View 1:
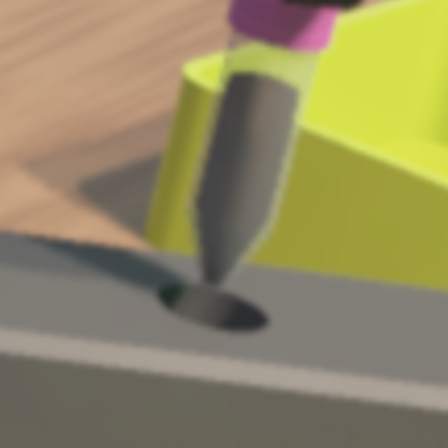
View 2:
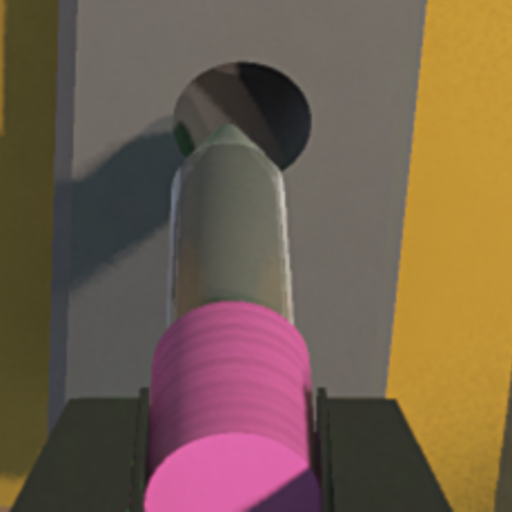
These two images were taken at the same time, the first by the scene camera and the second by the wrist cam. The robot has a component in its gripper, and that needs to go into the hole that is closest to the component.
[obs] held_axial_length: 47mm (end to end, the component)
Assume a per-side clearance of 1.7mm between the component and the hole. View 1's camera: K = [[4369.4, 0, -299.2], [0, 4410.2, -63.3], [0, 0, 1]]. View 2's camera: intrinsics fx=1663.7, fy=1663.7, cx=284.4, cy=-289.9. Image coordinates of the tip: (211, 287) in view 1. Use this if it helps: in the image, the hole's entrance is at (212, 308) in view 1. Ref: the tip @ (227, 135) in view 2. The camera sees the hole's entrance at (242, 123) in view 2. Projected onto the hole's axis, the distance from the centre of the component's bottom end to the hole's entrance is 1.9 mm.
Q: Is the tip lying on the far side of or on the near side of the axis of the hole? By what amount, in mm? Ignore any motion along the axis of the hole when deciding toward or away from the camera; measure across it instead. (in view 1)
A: far side, 1.3 mm
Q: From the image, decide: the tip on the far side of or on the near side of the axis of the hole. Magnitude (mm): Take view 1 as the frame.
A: far side, 1.3 mm
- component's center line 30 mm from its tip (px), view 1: (272, 53)
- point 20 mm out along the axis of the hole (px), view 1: (252, 151)
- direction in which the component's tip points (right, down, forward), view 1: [-0.20, 0.93, 0.31]
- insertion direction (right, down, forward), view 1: [-0.20, 0.94, 0.29]
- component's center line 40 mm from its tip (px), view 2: (231, 435)
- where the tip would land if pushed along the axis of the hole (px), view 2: (227, 124)
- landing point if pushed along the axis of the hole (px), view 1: (207, 302)
